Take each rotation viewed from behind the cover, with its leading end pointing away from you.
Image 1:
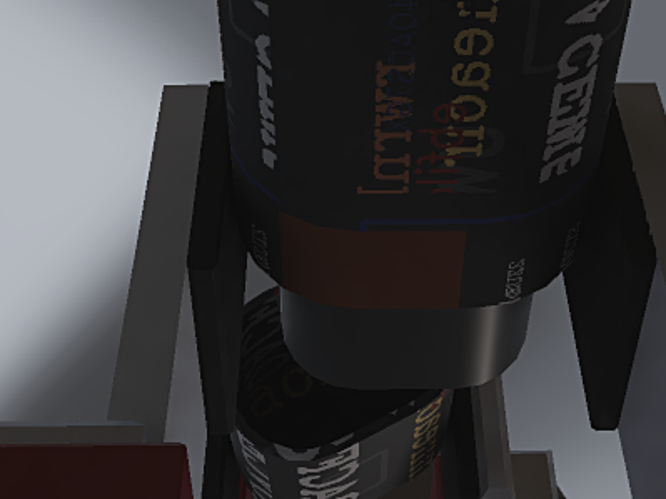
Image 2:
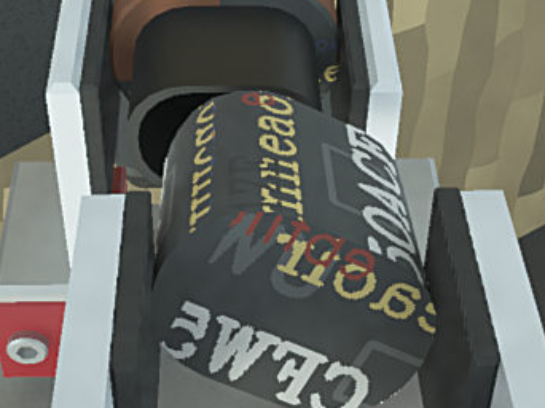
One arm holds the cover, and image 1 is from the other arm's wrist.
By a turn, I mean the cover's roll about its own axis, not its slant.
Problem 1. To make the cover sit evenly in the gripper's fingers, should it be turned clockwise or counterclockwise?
counterclockwise
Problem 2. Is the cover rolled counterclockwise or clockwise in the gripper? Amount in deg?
clockwise, 26.6 degrees
